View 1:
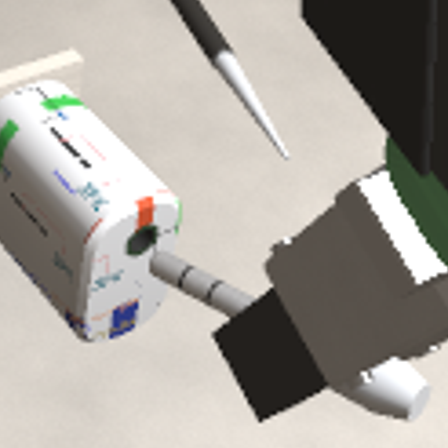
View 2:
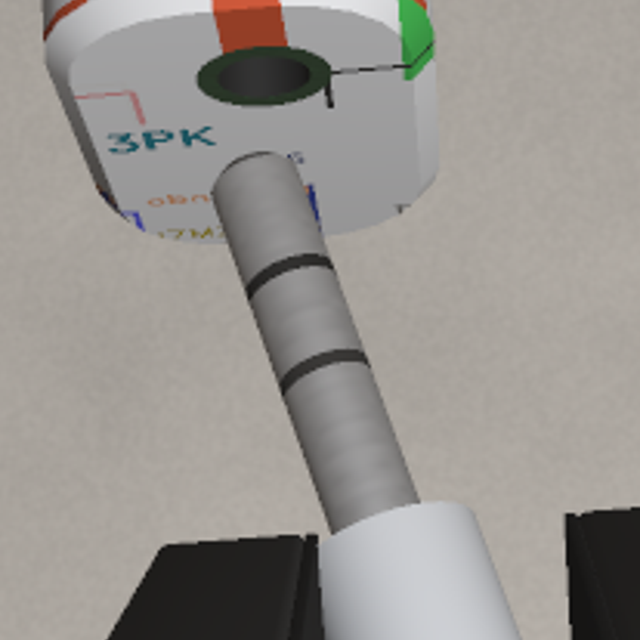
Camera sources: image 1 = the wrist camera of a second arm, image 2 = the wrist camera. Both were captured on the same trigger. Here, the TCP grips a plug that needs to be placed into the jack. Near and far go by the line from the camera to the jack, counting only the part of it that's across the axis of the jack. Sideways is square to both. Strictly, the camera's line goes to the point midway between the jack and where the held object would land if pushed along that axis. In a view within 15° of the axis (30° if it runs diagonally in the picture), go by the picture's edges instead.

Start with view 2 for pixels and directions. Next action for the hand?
Swing the plug's tail end 14.5 deg left and 9.1 deg to the far side, pivoting on its leading end. Shift the plug 0.14 cm right. Then guide it straight in.
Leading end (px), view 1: (154, 261)
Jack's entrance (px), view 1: (142, 240)
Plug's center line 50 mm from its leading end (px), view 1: (349, 364)
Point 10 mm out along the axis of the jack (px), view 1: (168, 268)
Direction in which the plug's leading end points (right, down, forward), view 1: [-0.68, -0.34, 0.65]
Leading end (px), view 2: (250, 171)
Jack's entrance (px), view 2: (264, 76)
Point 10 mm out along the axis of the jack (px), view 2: (273, 213)
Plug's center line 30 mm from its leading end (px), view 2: (386, 548)
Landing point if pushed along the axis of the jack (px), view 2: (244, 78)
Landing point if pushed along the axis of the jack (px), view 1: (137, 242)
